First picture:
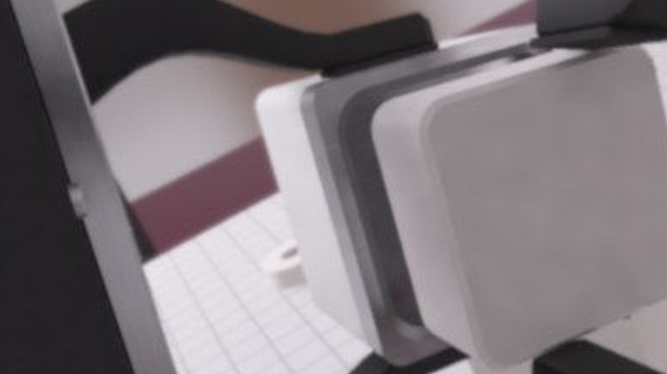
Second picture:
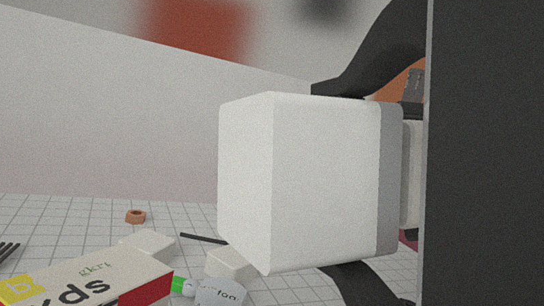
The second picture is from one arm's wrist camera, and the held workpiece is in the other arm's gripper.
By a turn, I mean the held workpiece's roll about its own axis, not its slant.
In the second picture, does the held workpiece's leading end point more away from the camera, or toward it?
Toward
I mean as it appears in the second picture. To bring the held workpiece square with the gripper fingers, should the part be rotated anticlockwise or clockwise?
Anticlockwise
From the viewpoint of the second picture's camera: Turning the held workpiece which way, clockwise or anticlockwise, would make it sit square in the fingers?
Anticlockwise
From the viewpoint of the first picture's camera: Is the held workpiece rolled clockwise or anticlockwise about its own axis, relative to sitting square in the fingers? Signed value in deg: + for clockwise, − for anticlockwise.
-16
